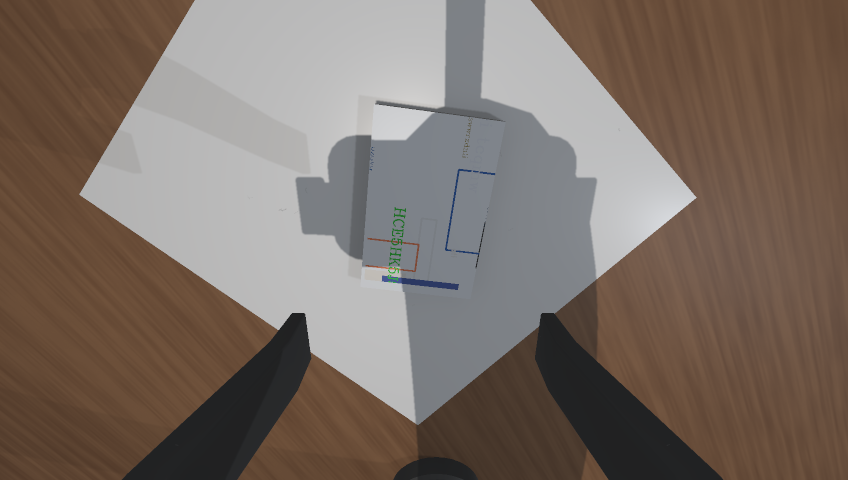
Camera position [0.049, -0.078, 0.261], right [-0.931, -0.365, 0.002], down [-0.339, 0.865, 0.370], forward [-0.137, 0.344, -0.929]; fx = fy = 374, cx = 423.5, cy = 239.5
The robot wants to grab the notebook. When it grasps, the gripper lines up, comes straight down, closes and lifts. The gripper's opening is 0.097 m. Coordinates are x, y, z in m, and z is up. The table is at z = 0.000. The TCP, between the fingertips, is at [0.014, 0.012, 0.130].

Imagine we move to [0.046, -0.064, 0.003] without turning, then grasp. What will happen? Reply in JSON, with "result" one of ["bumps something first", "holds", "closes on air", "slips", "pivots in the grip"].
{"result": "bumps something first"}

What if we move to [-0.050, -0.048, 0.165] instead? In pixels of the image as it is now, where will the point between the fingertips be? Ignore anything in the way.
[689, 317]

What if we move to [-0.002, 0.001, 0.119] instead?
[464, 314]
